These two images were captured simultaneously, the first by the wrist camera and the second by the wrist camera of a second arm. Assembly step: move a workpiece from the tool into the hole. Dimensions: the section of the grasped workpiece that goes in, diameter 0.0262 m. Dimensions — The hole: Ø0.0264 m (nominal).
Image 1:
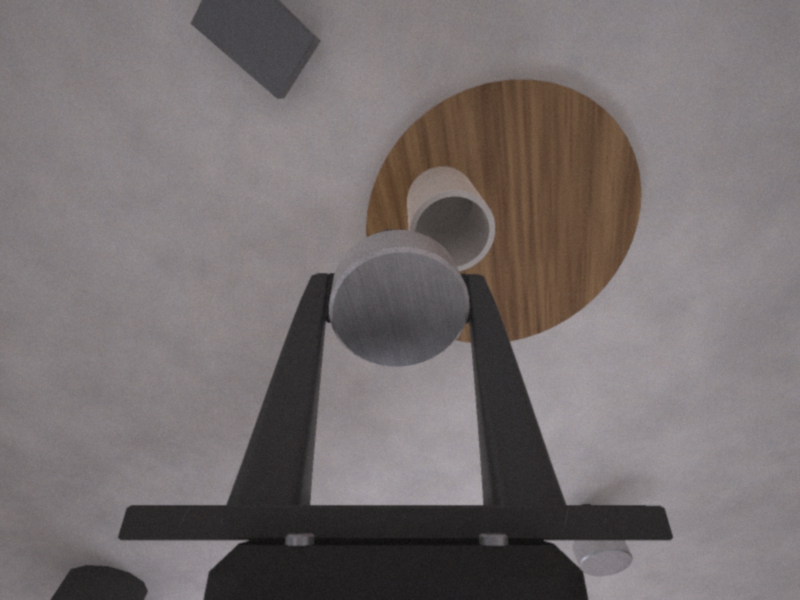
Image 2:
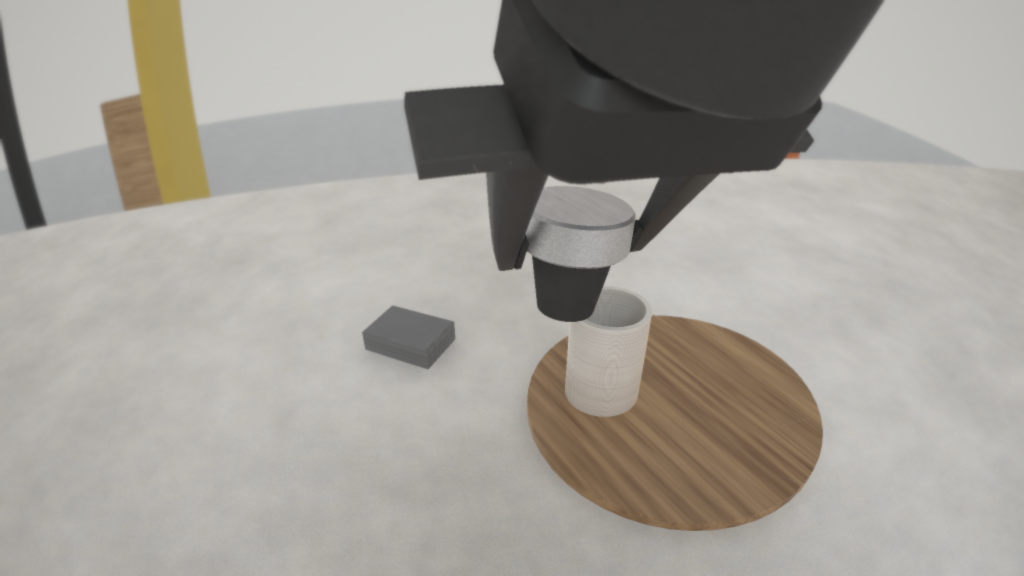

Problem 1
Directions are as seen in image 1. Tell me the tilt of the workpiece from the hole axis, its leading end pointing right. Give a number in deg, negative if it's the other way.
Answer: -4

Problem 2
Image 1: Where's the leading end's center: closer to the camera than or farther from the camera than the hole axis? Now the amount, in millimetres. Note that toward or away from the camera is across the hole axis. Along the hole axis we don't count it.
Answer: Farther, 1.8 mm

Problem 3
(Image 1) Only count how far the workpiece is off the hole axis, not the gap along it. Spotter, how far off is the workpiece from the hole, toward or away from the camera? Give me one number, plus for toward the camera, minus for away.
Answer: -1.8 mm
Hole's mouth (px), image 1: [452, 233]
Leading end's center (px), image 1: [392, 256]
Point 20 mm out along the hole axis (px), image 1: [460, 256]
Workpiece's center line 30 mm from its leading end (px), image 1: [398, 300]
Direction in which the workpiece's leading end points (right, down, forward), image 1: [-0.07, -0.50, 0.86]
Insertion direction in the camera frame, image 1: [0.00, -0.50, 0.87]
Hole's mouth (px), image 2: [611, 307]
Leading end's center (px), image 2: [565, 306]
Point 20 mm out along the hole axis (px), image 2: [616, 259]
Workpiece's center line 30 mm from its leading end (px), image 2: [575, 225]
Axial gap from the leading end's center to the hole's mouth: 7.7 mm
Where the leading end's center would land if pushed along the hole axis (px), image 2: [564, 325]
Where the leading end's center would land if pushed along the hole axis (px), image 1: [392, 248]
